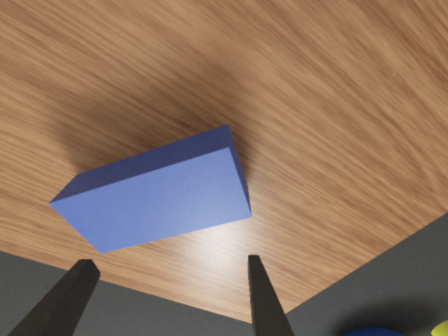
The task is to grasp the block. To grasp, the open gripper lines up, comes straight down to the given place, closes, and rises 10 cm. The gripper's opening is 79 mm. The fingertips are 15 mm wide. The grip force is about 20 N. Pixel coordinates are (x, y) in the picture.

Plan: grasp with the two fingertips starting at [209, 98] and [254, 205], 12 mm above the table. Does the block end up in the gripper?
Yes
